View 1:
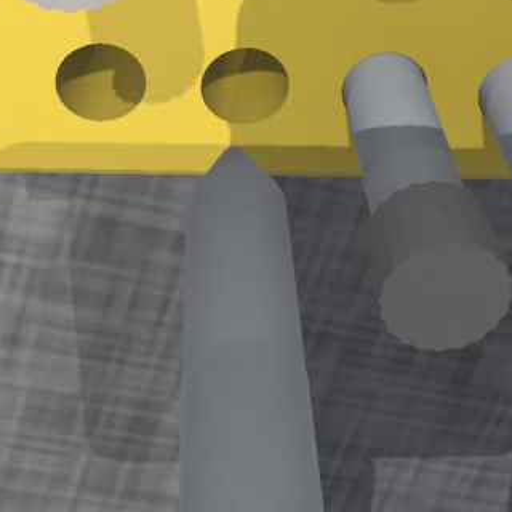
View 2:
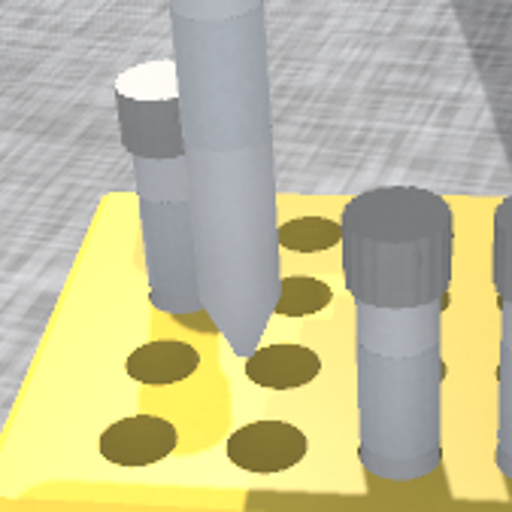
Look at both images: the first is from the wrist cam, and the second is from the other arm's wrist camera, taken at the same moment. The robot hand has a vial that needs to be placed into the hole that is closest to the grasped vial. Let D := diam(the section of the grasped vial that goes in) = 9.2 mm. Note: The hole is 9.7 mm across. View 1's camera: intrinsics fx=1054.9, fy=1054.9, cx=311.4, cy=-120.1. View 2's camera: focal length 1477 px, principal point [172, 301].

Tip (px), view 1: [233, 156]
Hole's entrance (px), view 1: [245, 86]
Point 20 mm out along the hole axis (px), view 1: [252, 202]
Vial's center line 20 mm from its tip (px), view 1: [240, 304]
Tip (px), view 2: [245, 352]
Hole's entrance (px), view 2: [266, 446]
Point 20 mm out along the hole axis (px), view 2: [255, 306]
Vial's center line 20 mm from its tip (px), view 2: [232, 200]
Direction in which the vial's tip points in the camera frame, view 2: [0.09, 0.82, 0.56]
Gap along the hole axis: 13 mm
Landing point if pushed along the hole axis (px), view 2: [252, 443]
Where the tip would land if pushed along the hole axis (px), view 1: [230, 83]
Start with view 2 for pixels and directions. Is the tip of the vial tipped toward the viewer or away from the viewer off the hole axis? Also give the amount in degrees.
0 degrees
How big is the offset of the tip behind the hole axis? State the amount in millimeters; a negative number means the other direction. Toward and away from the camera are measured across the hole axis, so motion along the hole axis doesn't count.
1
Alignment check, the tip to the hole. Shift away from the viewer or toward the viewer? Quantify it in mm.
1 mm toward
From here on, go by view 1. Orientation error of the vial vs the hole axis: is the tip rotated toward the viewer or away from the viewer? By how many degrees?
0 degrees
